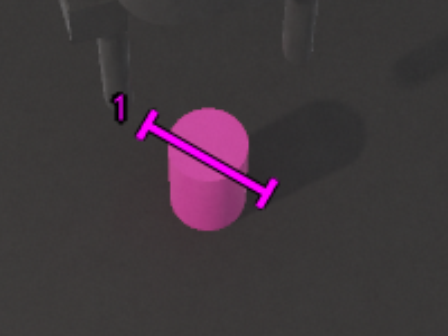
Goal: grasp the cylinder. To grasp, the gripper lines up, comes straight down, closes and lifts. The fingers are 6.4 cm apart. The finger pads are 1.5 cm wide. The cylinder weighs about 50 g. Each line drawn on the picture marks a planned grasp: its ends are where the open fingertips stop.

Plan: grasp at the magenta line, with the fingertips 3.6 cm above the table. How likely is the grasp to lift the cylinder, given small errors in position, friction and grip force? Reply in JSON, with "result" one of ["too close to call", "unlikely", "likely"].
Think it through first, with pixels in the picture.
Open fingertips: (147, 124) and (266, 193)
Way in: clear.
The fingers overlap it by 2.1 cm from their tips.
Width at the pads: 3.4 cm
Once gripped, the pads press on it head-on.
Weight: about 50 g
Center of mass: (208, 171), 0.2 cm horizontally from the middle of where it's gripped
The pads can hold that.
Answer: {"result": "likely"}
